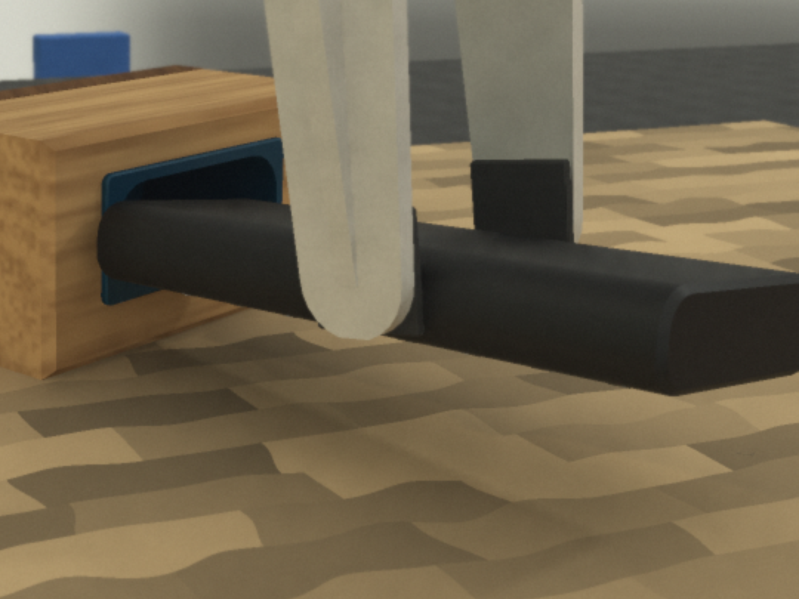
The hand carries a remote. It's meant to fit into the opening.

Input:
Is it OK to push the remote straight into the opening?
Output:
No. Tilt the remote's tail end 2.1° down in the image and 7.7° farther from the camera, pivoting on its leading end. Turn it 7.8° counterclockwise, as seen from its tail end. Shift the remote 5 mm up in the image and 9 mm farther from the camera. Then push it straight in.
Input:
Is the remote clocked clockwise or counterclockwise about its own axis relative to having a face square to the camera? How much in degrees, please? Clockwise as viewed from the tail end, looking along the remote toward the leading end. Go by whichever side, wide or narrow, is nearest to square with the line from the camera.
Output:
8.4° counterclockwise
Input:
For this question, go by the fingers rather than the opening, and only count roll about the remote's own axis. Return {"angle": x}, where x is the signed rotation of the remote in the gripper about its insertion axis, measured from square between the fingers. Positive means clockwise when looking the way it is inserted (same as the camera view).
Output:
{"angle": 8.1}
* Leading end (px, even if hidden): (181, 237)
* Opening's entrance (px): (201, 217)
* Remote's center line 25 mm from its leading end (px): (277, 253)
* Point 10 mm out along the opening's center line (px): (241, 226)
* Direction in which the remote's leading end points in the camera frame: [-0.64, -0.11, 0.76]
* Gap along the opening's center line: 3 mm
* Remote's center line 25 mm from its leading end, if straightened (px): (288, 260)
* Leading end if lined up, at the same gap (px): (214, 220)
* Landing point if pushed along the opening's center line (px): (168, 234)
